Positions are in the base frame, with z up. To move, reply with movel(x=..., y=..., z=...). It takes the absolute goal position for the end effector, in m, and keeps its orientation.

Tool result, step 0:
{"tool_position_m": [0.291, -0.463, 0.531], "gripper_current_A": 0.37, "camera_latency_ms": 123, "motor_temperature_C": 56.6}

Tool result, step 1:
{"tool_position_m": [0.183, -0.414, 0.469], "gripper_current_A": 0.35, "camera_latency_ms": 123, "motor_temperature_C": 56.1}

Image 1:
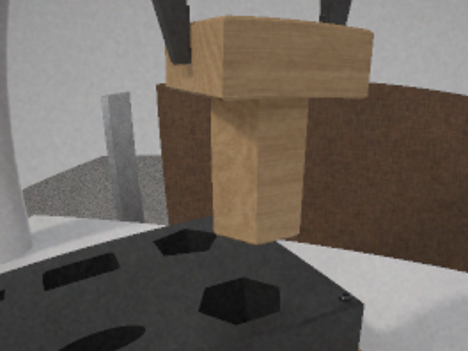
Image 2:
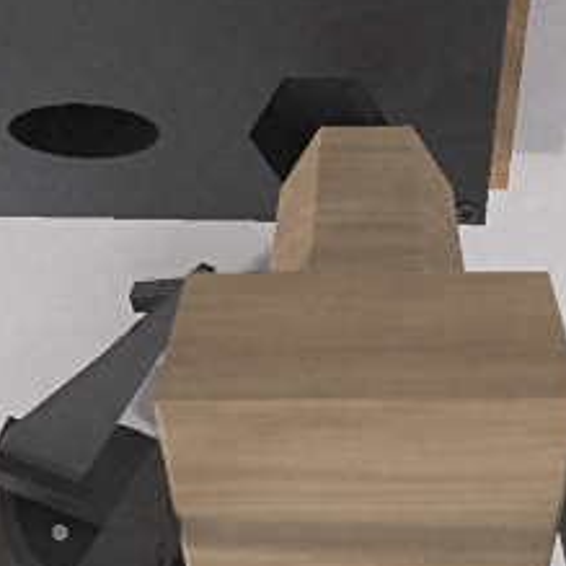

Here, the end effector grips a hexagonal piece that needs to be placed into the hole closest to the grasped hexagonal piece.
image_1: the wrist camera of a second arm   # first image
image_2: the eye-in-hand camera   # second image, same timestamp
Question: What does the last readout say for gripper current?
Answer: 0.35 A
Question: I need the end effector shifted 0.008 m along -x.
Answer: movel(x=0.175, y=-0.414, z=0.469)
